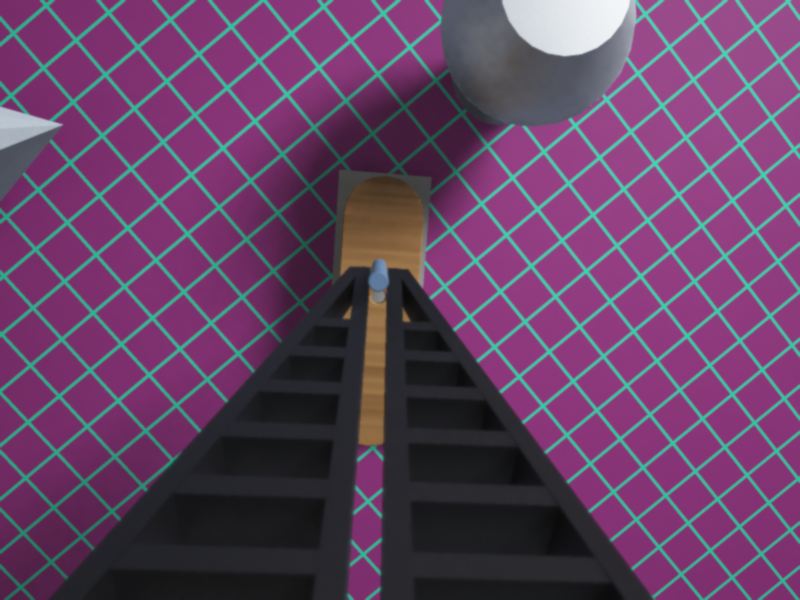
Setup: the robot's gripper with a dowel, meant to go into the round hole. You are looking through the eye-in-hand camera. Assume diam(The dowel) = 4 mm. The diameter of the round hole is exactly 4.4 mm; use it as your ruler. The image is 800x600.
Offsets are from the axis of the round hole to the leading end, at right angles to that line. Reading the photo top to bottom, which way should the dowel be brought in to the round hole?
Toward the bottom
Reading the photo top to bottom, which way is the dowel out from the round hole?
Toward the top
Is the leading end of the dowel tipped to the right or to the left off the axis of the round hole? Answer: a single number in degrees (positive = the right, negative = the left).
1
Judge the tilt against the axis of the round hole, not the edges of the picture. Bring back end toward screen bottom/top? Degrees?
Toward screen top, 2°
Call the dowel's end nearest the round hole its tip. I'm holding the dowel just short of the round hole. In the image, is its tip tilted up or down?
Up
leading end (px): [379, 265]
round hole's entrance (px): [378, 296]
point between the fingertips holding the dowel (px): [378, 279]
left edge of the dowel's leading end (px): [372, 265]
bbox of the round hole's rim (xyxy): [371, 289, 385, 303]
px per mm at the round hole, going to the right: 3.2
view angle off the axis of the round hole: 5°
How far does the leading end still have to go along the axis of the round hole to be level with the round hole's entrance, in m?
Can't tell exactly when looking along the axis: probably 0.0000 to 0.0180 m. A look from the side would settle it.
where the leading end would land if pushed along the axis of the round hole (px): [378, 264]
